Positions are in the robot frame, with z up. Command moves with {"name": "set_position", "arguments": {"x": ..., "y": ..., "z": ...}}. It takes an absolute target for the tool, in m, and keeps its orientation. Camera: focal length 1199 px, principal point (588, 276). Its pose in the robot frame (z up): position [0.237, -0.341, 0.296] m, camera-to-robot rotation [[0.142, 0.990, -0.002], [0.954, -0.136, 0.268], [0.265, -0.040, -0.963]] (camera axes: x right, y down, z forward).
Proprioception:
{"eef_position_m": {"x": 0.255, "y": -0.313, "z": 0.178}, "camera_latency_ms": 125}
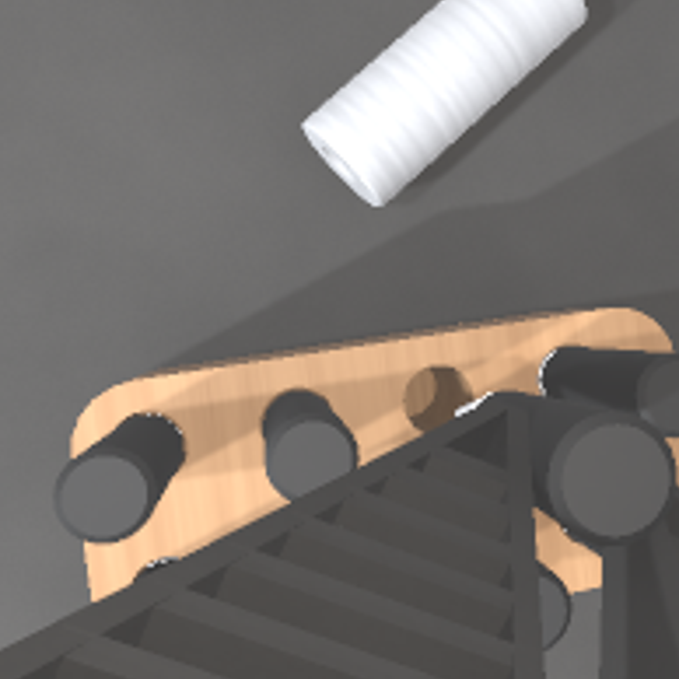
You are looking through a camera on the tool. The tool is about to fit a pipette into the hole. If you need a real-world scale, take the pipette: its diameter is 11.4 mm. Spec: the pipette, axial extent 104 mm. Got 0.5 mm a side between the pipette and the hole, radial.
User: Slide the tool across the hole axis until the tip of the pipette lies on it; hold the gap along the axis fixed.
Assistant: {"name": "set_position", "arguments": {"x": 0.253, "y": -0.316, "z": 0.178}}
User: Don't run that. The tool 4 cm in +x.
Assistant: {"name": "set_position", "arguments": {"x": 0.295, "y": -0.313, "z": 0.178}}
